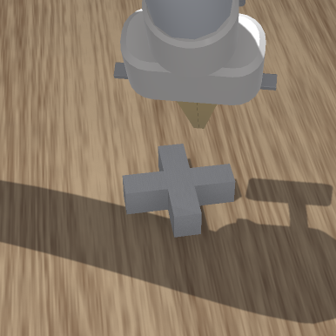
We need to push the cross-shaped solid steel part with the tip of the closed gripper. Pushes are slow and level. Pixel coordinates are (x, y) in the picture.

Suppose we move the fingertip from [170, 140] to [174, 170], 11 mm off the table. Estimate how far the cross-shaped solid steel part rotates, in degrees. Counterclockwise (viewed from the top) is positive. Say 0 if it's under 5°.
0
